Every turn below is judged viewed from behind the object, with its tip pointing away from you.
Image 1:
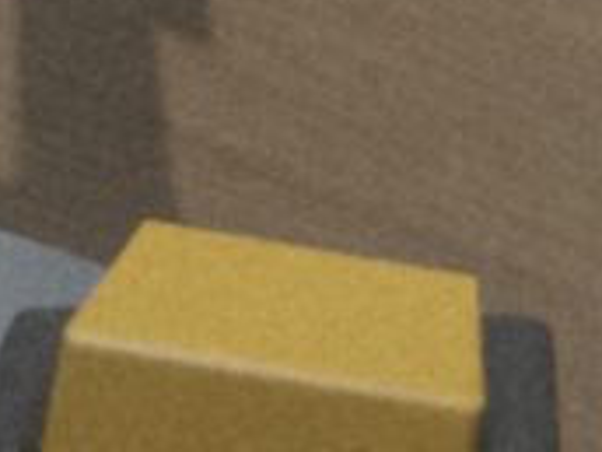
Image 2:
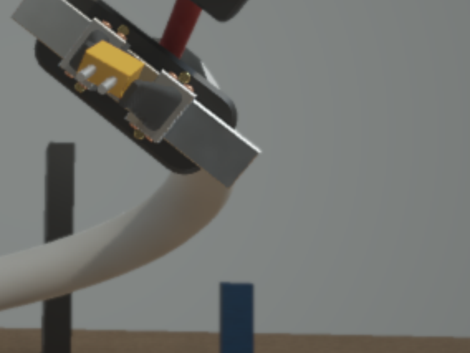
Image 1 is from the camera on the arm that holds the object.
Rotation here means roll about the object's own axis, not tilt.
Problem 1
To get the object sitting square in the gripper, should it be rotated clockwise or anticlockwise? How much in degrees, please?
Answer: Anticlockwise, 9°

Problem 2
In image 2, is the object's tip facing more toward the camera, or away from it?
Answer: Toward

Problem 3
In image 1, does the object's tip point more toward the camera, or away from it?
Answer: Away

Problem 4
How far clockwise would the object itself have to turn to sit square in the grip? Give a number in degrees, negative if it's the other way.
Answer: -9
